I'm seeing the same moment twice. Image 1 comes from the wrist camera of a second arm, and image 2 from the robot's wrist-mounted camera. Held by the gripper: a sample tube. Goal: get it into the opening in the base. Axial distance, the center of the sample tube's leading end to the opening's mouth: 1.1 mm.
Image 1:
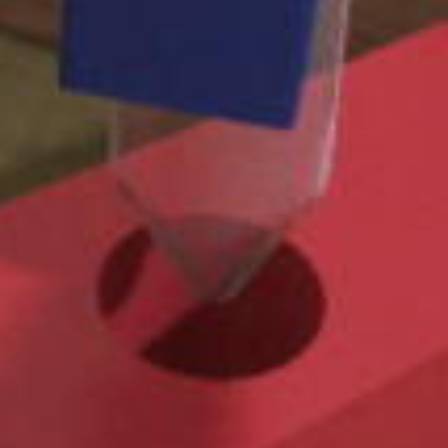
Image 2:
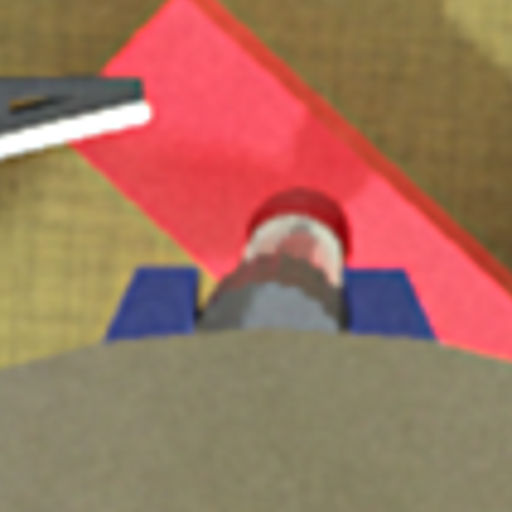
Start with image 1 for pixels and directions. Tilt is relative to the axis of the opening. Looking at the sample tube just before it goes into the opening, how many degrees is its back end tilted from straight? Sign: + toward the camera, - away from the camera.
+5°
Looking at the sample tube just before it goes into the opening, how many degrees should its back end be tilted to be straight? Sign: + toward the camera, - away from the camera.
-5°
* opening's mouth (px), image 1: (212, 293)
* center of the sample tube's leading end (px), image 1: (213, 282)
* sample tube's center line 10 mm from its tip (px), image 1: (218, 187)
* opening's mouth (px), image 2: (299, 240)
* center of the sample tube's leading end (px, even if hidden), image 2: (300, 242)
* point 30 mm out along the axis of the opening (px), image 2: (305, 313)
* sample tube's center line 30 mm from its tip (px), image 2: (282, 303)
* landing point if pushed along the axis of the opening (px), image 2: (299, 240)
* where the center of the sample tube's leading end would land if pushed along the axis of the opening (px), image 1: (212, 293)
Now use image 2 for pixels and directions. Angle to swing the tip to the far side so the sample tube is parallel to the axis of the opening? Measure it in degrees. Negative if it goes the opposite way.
-4
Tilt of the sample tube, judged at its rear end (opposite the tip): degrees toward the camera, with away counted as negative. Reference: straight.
4°
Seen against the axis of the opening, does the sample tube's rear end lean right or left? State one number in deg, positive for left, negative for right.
5
